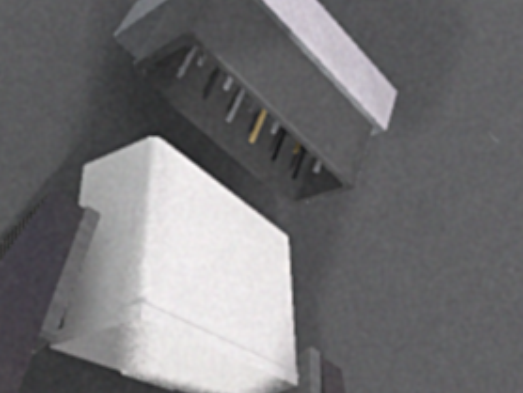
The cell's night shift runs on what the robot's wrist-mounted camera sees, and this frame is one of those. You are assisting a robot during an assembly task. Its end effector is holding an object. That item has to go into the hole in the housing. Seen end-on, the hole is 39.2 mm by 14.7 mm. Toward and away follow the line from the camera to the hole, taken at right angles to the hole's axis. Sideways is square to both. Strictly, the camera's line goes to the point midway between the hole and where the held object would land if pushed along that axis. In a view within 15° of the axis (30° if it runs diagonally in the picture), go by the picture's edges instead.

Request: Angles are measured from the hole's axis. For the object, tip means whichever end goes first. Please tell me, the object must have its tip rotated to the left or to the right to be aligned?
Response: To the right.
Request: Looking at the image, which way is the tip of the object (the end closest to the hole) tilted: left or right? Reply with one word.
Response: left
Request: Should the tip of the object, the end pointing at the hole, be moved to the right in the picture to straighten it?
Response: Yes
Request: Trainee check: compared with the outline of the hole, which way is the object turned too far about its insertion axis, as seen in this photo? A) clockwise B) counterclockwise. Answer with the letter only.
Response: A
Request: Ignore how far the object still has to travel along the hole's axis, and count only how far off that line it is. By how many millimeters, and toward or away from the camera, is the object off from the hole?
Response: 5.1 mm away from the camera.
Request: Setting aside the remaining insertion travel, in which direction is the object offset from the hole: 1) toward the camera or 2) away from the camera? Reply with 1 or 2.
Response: 2
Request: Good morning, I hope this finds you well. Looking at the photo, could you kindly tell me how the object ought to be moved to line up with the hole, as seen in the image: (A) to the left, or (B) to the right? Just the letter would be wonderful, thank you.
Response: B
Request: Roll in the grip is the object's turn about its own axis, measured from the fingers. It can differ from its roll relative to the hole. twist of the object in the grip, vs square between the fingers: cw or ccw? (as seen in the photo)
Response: cw
